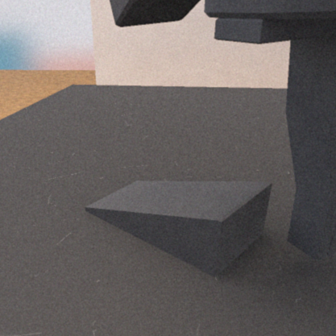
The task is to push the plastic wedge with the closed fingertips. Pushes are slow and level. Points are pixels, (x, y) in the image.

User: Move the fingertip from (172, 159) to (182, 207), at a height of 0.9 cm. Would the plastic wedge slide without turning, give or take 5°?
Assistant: No
